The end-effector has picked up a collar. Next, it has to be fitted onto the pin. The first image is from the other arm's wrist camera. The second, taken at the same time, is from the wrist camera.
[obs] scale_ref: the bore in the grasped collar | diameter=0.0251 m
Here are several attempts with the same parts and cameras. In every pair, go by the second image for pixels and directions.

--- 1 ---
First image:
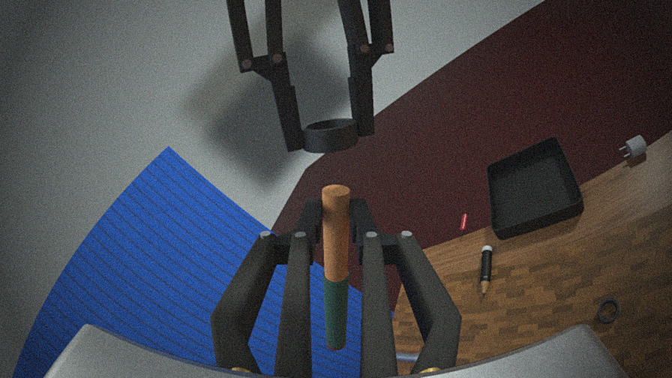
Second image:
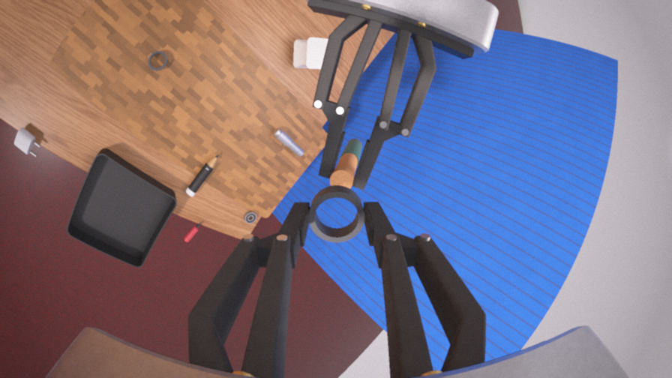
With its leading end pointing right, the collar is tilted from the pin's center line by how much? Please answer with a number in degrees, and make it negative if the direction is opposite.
-7

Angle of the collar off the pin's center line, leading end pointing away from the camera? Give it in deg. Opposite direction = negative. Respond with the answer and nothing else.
+3

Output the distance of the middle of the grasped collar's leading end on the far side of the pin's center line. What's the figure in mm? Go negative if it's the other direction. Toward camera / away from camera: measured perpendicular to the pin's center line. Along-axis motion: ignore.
+10.4

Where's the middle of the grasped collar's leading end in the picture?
(336, 210)

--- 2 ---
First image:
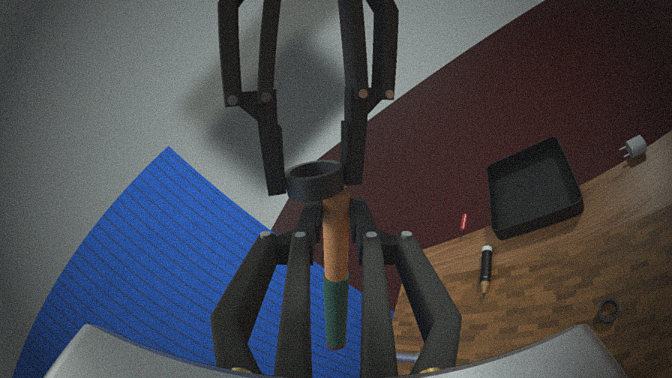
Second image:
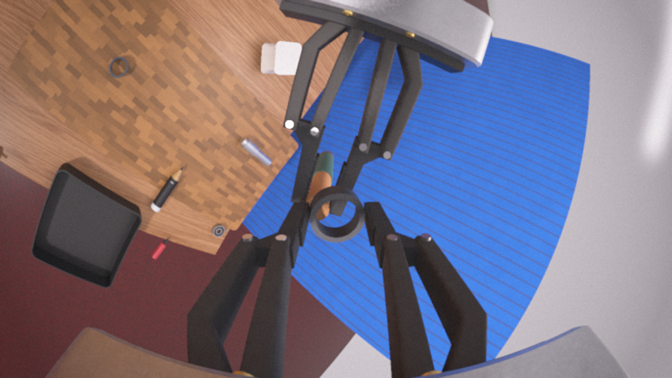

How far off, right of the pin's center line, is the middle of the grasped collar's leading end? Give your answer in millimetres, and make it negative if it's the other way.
+11.7

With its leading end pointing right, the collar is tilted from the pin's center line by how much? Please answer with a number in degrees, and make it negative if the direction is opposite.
-7

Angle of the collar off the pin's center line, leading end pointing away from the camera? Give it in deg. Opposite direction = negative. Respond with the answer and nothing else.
-3

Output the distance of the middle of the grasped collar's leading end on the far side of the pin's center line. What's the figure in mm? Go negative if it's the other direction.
-2.0

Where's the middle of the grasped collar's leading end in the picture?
(335, 209)
